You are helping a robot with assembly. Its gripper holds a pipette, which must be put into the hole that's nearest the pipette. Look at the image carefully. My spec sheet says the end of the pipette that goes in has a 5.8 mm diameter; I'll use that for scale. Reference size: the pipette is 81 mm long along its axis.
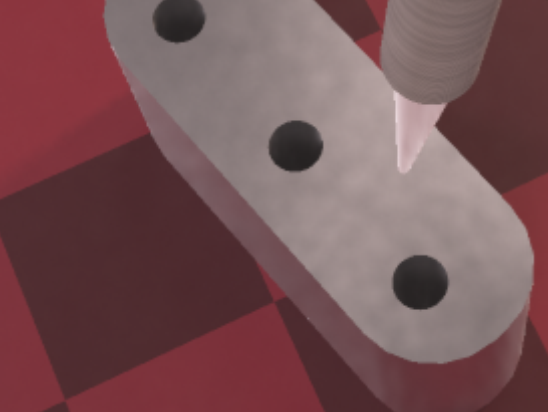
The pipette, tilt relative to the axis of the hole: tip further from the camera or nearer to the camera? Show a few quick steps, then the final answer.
Tip at (403, 167)
30 mm back along its center line: (428, 63)
If it were straight, that would be at (394, 44)
The difference has a component of 20.5 px nearer to the camera
At about 11.46 px/mm, that's 20.5 / 11.46 = 1.8 mm
Its tail end leans asin(1.8 / 30) = 3° that way, so its tip points further from the camera
=> further
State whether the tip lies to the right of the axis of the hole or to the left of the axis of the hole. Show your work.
Tip at (403, 167), hole at (420, 282)
Gap along the axis ≈ 40.7 mm
Pushed straight in, it lands at (412, 281)
Its miss has a component of 7.5 px to the left
Scale that way ≈ 8.48 px/mm
Offset = 7.5 / 8.48 = 0.9 mm
=> left
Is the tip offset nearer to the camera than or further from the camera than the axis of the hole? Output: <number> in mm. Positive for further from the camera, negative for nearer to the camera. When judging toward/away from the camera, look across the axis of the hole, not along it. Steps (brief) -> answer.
Tip at (403, 167), hole at (420, 282)
Gap along the axis ≈ 40.7 mm
Pushed straight in, it lands at (412, 281)
Its miss has a component of 1.1 px further from the camera
Scale that way ≈ 8.27 px/mm
Offset = 1.1 / 8.27 = 0.1 mm
=> 0.1
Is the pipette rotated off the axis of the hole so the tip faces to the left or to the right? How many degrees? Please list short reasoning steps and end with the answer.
Tip at (403, 167)
30 mm back along its center line: (428, 63)
If it were straight, that would be at (394, 44)
The difference has a component of 32.9 px to the right
At about 12.45 px/mm, that's 32.9 / 12.45 = 2.6 mm
Its tail end leans asin(2.6 / 30) = 5° that way, so its tip points to the left
=> left, 5°
